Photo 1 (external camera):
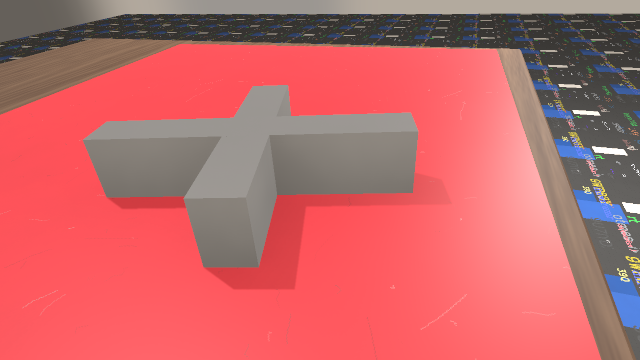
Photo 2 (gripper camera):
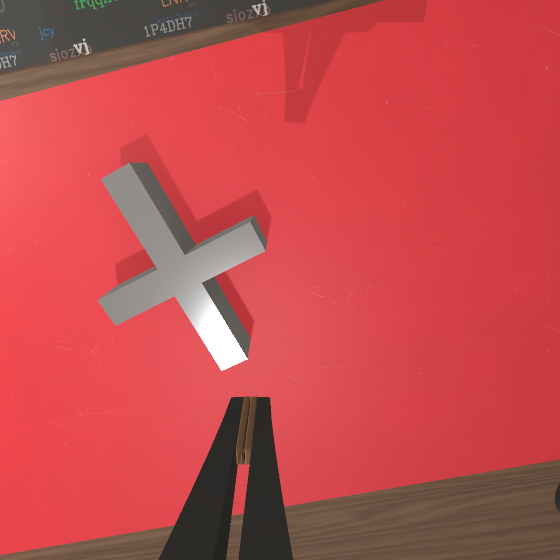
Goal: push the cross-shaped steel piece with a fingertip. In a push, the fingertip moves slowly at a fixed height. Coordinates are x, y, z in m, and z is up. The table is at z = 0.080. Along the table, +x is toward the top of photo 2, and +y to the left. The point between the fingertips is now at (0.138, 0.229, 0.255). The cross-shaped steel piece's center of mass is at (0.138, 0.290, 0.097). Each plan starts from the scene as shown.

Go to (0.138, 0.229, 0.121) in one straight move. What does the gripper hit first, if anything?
Nothing

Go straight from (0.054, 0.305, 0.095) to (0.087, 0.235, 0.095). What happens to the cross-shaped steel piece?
It slides, and turns counterclockwise by about 25° (seen from above).

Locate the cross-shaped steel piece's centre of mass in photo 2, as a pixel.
(185, 269)

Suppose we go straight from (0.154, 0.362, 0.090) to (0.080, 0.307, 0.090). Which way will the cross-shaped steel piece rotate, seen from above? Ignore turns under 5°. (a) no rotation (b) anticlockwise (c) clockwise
b

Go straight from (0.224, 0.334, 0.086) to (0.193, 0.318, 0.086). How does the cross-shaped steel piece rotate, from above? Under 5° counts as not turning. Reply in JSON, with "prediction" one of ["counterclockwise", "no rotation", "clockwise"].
{"prediction": "no rotation"}

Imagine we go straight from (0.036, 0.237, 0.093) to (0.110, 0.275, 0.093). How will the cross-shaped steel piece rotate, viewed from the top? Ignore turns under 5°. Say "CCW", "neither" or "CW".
neither

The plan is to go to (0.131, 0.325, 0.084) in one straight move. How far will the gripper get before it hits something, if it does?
About 0.163 m

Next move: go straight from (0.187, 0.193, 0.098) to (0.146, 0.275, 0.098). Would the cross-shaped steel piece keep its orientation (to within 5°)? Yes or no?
Yes

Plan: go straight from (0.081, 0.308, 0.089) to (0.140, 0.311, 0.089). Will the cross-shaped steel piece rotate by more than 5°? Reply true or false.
true

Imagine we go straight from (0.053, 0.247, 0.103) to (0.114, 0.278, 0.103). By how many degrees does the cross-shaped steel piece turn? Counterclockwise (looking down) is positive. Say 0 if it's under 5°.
0

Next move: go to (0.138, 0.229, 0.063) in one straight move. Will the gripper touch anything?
Yes.

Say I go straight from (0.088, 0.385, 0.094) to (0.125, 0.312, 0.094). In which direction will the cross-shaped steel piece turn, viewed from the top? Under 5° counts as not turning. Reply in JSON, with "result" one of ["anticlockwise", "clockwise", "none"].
{"result": "none"}
